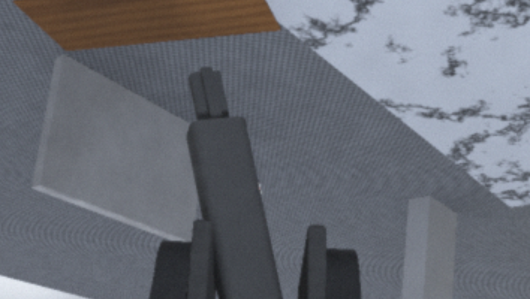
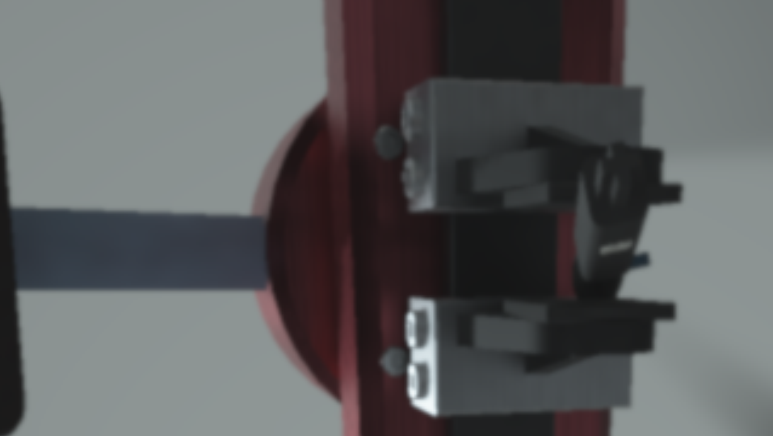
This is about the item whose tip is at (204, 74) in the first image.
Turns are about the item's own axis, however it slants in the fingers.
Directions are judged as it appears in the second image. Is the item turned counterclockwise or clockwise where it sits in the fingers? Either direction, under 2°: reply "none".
Counterclockwise
